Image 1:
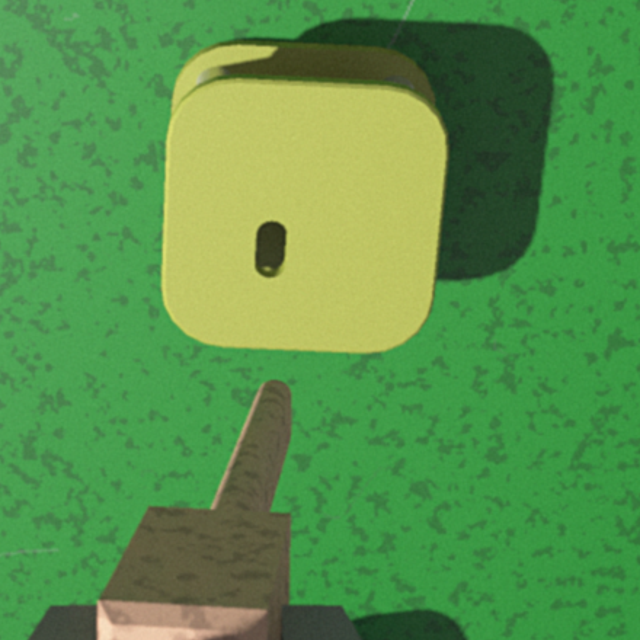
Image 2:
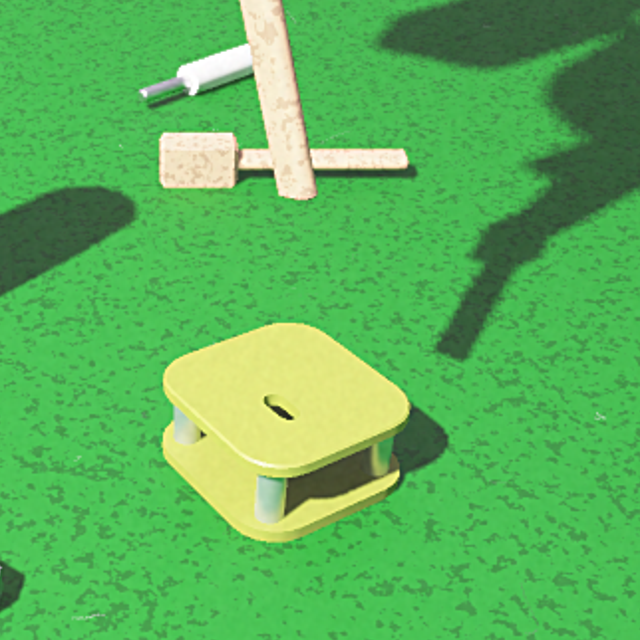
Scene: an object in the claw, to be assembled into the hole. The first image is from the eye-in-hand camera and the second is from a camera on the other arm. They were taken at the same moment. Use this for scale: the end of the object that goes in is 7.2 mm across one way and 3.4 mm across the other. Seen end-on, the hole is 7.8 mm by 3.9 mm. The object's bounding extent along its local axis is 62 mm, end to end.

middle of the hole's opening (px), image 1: (270, 249)
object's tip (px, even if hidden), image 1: (275, 414)
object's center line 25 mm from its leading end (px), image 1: (247, 494)
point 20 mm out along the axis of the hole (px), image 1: (273, 324)
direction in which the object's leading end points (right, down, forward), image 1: [0.11, -0.07, 0.99]
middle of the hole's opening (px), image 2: (281, 406)
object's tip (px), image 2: (298, 196)
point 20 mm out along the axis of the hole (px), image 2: (290, 306)
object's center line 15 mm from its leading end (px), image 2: (279, 98)
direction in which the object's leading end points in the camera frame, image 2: [0.24, 0.86, 0.44]
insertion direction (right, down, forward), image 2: [0.00, 0.81, 0.59]
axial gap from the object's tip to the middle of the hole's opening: 39.5 mm
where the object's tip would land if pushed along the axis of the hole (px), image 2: (280, 406)
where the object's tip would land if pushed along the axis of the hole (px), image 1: (269, 248)
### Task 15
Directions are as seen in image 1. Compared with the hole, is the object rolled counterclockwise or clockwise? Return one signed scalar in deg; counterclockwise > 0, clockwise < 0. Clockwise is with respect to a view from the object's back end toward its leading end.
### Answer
3
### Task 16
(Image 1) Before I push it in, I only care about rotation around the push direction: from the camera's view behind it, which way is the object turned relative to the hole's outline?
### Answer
Counterclockwise
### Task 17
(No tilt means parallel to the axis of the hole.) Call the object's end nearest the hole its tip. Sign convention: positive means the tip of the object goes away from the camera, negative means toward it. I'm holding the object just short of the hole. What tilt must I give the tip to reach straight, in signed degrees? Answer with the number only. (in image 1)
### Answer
-15
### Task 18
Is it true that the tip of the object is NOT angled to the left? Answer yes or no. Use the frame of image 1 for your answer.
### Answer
yes
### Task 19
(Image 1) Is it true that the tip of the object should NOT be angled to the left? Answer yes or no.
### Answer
no
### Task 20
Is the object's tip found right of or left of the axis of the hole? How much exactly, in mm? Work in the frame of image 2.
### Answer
0.2 mm left
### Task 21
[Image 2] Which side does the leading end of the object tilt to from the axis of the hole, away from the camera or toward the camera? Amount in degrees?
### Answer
7° toward
